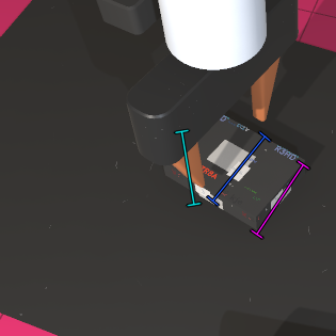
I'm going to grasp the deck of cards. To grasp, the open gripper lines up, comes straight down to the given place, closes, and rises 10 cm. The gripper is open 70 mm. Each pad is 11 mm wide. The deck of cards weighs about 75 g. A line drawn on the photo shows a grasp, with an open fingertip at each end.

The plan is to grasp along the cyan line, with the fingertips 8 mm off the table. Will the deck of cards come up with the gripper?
No
